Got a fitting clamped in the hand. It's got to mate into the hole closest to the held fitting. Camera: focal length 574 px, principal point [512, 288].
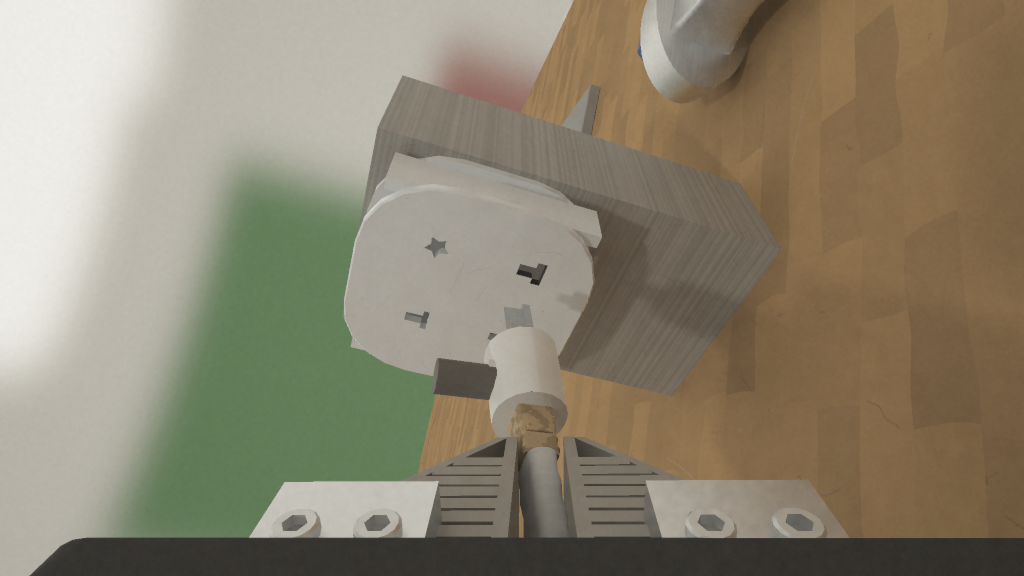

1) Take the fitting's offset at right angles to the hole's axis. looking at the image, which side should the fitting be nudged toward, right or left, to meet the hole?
right
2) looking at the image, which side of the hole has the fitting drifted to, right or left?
left
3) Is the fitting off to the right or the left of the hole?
It's off to the left.
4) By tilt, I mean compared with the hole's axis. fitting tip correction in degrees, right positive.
6
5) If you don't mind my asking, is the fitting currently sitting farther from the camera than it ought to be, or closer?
farther
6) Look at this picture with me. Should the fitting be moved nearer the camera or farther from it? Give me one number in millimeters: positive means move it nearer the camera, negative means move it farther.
+2 mm
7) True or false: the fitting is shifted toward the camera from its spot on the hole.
False
